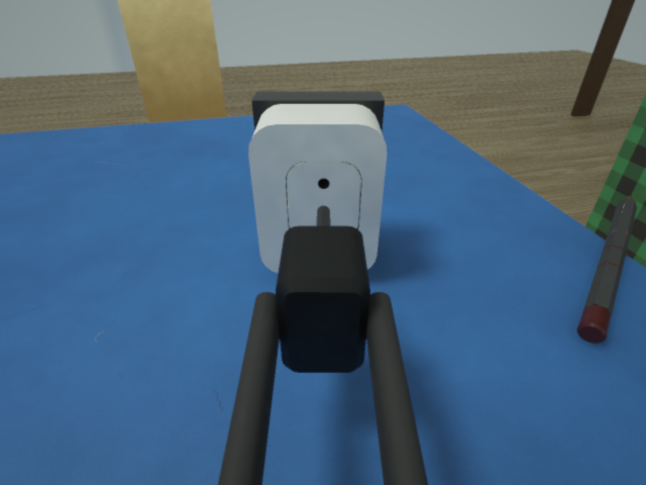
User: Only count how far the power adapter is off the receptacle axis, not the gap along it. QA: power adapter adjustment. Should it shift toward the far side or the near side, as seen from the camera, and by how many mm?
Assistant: Far side, 4.3 mm
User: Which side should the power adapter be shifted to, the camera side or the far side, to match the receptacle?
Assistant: The far side, 4.3 mm.
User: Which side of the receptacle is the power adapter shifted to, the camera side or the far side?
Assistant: The camera side, 4.3 mm.
